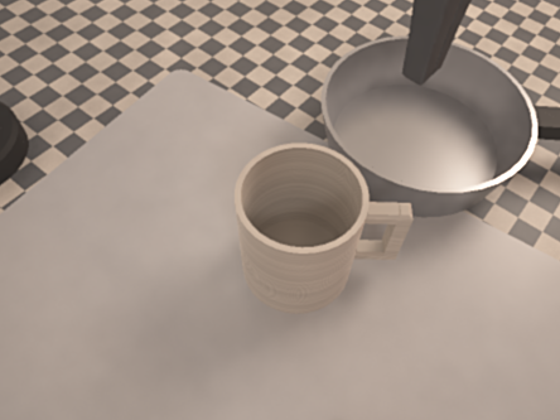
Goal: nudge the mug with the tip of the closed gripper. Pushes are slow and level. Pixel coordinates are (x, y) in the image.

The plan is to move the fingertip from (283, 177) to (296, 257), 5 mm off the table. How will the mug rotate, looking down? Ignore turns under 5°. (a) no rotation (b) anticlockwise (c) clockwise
b
